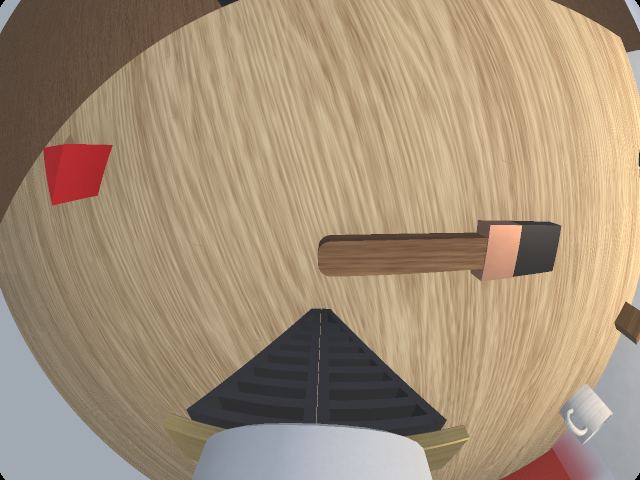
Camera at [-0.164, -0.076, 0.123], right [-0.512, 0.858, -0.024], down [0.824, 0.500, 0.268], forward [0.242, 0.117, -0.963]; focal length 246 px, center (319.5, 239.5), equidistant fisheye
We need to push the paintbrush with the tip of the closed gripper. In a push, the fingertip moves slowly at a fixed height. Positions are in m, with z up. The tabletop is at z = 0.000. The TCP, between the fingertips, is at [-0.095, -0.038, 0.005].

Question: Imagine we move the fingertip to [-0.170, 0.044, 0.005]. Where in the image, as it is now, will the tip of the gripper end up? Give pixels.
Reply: [493, 276]

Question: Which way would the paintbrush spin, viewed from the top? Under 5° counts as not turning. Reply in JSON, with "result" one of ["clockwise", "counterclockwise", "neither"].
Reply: {"result": "neither"}

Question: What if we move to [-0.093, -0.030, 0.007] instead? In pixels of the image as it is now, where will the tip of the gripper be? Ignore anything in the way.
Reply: [330, 327]

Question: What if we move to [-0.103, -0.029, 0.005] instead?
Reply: [341, 313]
